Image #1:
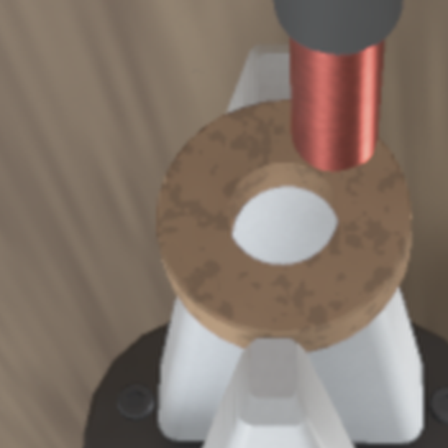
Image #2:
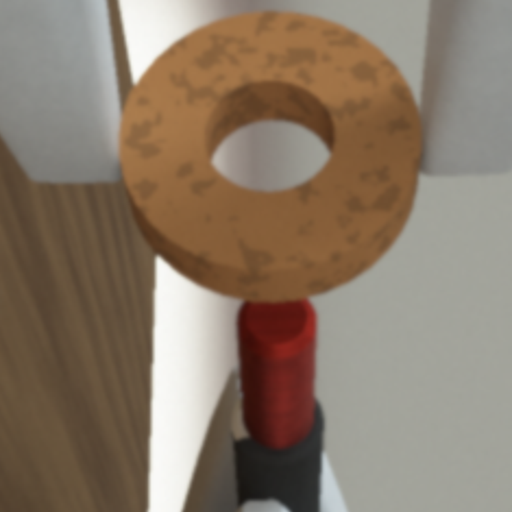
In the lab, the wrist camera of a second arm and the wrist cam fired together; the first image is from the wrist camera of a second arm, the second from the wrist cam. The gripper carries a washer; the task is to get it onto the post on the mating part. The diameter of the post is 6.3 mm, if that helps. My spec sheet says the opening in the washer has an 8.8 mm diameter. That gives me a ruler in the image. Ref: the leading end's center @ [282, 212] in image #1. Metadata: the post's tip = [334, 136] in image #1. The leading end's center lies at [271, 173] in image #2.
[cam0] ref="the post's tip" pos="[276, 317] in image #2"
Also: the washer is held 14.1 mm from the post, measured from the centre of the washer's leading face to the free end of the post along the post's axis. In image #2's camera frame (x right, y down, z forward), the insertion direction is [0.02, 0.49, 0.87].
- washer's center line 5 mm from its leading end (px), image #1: [286, 235]
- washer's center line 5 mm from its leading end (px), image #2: [269, 135]
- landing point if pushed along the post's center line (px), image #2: [273, 272]
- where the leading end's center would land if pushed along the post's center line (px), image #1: [280, 134]
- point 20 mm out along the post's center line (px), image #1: [331, 243]
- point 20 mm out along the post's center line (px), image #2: [274, 174]
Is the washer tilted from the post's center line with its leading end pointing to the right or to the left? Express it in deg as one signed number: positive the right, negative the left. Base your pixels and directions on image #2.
+1
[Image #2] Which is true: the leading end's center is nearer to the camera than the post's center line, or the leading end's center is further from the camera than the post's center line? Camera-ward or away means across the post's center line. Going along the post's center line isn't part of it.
further
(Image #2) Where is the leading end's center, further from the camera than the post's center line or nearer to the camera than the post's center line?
further
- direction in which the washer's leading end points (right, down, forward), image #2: [0.04, 0.45, 0.89]
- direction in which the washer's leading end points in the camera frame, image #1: [-0.05, -0.45, -0.89]
